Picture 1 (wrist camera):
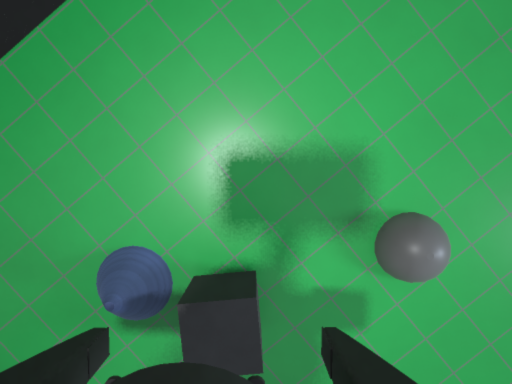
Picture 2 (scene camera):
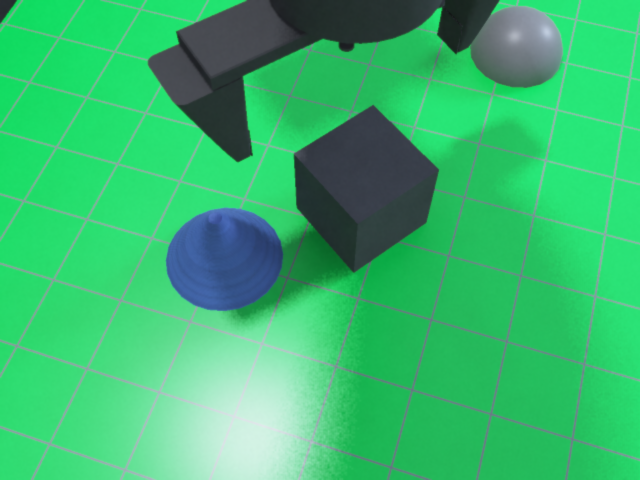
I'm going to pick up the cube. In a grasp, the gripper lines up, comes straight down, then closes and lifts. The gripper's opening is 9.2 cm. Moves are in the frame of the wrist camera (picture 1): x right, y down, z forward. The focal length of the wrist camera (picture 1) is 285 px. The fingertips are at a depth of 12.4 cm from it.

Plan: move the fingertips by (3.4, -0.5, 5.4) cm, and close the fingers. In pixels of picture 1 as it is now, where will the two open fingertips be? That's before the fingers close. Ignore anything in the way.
(208, 287) and (356, 287)

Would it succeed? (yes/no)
no

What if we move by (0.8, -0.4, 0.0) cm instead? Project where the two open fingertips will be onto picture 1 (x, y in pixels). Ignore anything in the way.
(128, 330) and (340, 330)

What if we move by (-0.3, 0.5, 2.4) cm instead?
(127, 326) and (304, 325)

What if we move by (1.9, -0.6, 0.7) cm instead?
(159, 320) and (358, 320)

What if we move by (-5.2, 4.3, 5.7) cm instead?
(73, 361) and (218, 361)

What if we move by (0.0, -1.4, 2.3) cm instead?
(132, 289) and (311, 289)

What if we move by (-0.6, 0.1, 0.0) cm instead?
(95, 344) and (307, 343)

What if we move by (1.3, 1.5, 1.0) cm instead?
(149, 360) and (344, 360)
